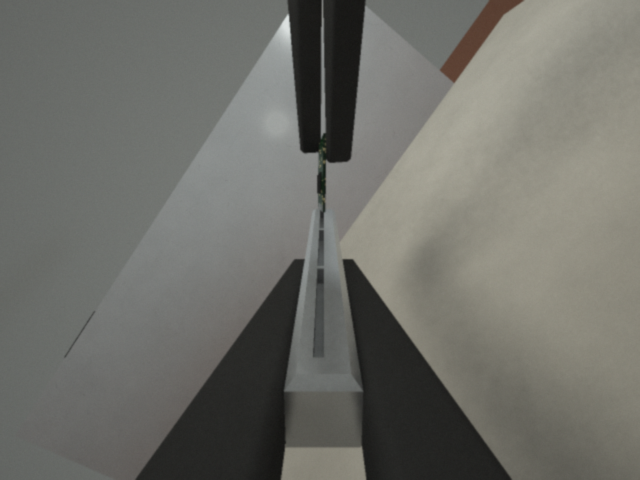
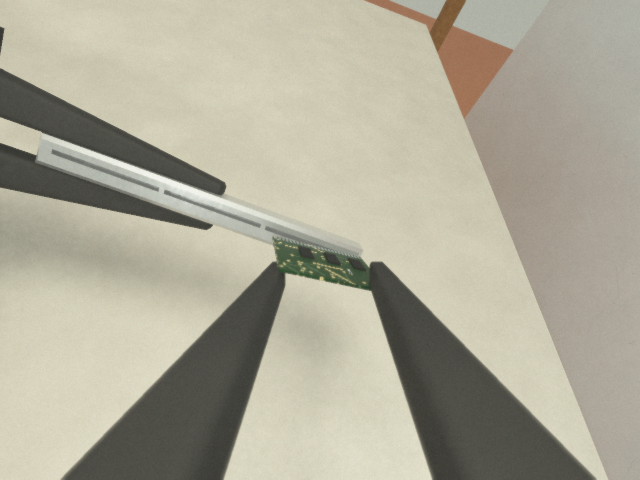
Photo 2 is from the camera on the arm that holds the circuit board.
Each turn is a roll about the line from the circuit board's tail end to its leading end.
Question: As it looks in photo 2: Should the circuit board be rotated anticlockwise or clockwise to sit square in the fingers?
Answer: anticlockwise

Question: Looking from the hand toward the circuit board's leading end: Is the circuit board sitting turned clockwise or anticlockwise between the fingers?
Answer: clockwise

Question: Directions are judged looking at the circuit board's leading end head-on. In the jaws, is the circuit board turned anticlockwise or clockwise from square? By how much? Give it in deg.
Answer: 19° anticlockwise

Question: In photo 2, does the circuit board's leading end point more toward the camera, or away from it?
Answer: away

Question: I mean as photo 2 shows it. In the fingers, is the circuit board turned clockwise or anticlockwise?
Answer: clockwise
